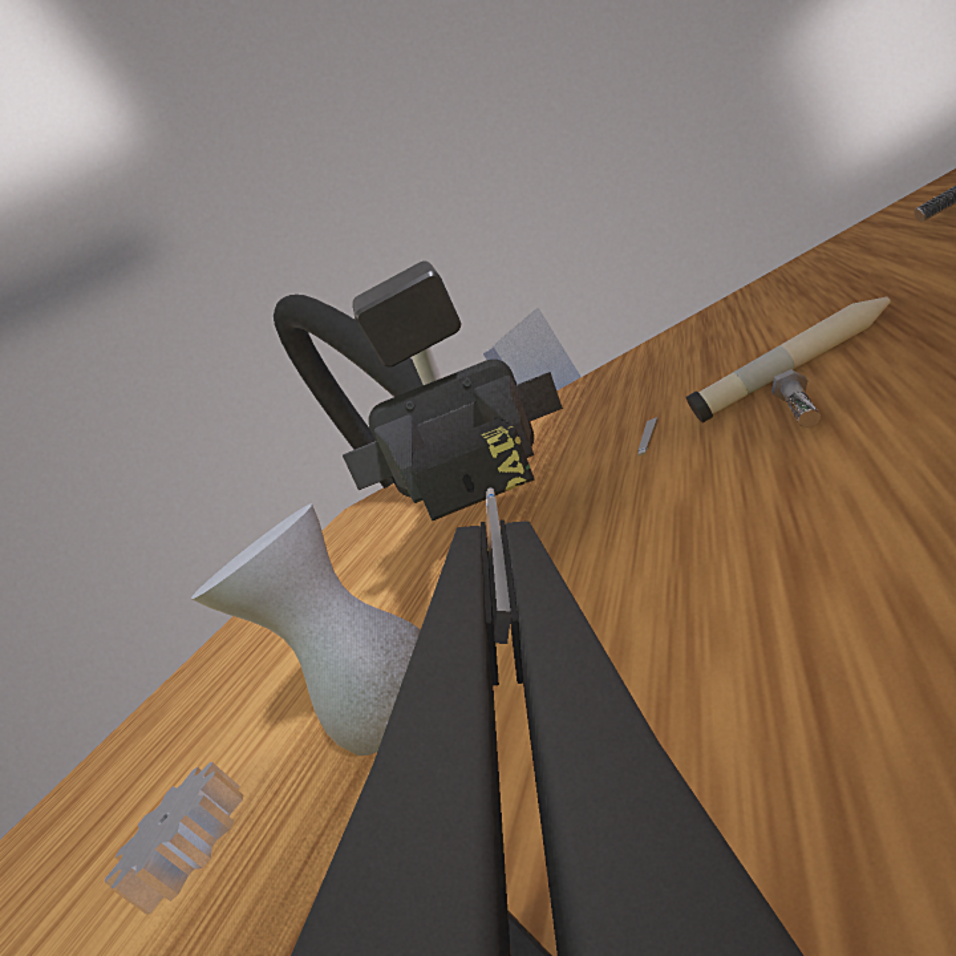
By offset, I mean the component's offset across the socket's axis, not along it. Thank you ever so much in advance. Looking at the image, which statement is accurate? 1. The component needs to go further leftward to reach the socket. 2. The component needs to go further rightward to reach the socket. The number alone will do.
1
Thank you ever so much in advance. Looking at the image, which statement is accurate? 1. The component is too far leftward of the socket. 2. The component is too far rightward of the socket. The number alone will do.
2
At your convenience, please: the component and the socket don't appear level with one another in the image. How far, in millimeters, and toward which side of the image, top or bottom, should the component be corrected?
Toward the bottom, 2 mm
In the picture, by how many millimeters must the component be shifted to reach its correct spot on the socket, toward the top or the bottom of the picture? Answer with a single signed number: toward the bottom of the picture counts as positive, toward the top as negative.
+2 mm
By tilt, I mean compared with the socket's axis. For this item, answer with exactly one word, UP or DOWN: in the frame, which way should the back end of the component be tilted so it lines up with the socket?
UP
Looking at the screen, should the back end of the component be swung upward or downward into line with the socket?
upward
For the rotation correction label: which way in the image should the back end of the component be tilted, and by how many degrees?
Right, 4°
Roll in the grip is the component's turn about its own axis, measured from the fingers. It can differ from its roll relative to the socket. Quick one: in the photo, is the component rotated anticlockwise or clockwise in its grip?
It's rotated clockwise in its grip.
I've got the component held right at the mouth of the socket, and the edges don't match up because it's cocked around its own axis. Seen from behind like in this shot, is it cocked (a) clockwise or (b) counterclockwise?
a
